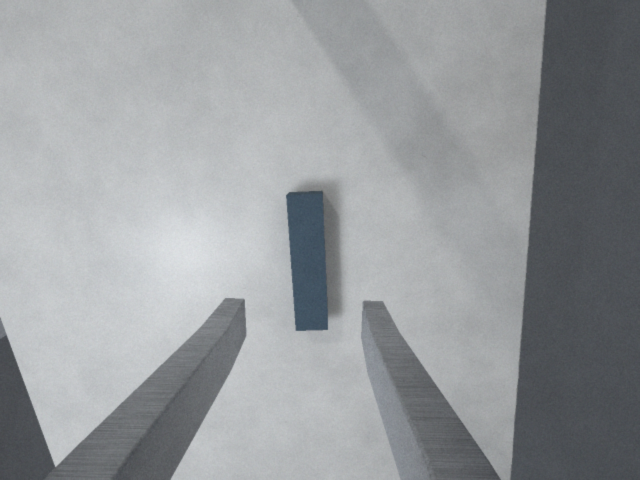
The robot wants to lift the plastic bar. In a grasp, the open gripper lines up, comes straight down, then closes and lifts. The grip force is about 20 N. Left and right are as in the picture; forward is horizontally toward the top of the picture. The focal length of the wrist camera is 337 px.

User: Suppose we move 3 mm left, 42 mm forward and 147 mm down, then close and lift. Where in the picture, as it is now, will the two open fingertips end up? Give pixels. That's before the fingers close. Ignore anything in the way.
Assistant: (278, 192) and (343, 193)

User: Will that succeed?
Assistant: Yes

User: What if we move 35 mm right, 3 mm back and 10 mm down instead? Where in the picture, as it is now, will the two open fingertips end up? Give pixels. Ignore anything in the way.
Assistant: (319, 313) and (429, 315)

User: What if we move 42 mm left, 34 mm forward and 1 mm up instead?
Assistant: (149, 249) and (271, 251)
